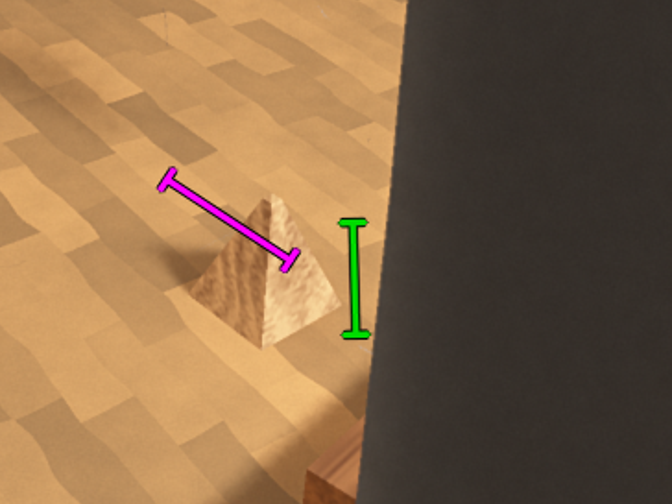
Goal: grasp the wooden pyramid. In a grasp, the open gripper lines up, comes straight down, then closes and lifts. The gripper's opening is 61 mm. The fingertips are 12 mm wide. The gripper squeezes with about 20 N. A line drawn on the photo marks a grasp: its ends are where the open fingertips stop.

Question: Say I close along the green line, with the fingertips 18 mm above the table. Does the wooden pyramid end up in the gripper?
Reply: No.
